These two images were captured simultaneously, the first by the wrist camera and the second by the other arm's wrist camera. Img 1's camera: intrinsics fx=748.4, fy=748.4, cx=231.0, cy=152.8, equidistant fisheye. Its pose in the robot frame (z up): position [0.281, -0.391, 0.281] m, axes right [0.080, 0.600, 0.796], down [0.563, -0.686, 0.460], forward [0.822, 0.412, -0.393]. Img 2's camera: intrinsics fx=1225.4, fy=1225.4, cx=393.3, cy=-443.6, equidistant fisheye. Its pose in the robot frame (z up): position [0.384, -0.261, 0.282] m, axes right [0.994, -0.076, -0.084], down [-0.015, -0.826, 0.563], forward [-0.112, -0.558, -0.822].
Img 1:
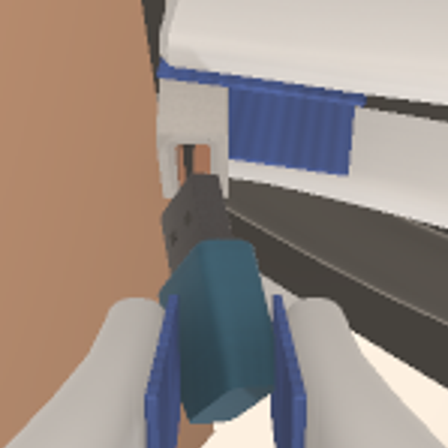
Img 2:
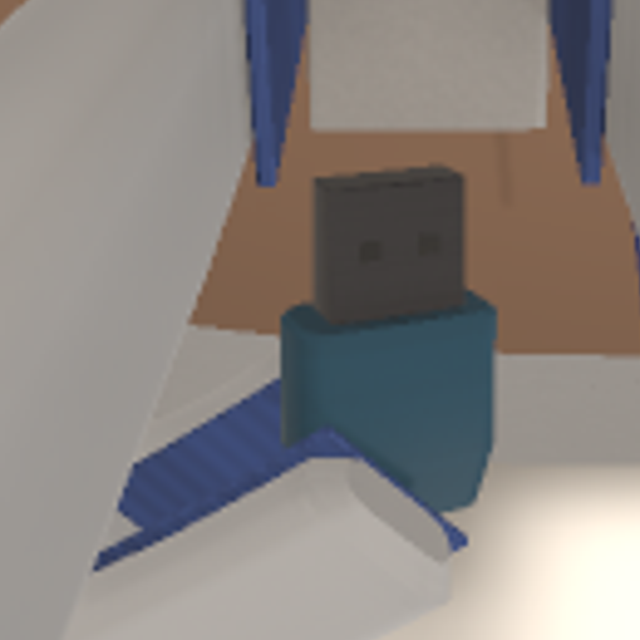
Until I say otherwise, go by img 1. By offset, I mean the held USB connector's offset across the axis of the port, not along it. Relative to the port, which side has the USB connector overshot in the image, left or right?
Left
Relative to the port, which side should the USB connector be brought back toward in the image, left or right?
Right
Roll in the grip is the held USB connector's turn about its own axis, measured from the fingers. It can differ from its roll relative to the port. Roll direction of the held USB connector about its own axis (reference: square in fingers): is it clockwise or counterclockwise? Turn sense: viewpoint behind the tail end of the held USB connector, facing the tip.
Clockwise
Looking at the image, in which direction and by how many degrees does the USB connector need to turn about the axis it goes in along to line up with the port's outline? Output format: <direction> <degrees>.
counterclockwise 26
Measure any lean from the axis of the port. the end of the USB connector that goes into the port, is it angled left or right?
left
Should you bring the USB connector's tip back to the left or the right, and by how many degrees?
The right, 11°
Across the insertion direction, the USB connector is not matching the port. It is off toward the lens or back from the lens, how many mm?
Toward the lens, 3.2 mm.
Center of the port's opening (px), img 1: x=193, y=168
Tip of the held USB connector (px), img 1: x=188, y=195
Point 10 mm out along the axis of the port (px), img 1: x=192, y=225
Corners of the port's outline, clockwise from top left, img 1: x=174, y=144, x=210, y=144, x=211, y=190, x=179, y=190
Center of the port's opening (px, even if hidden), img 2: x=428, y=105
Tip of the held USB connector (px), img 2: x=389, y=176
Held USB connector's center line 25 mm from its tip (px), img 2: x=389, y=440
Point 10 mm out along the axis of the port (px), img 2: x=428, y=212
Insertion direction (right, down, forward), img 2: [-0.01, -1.00, 0.05]
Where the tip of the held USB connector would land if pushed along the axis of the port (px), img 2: x=388, y=102
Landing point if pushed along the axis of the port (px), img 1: x=189, y=156
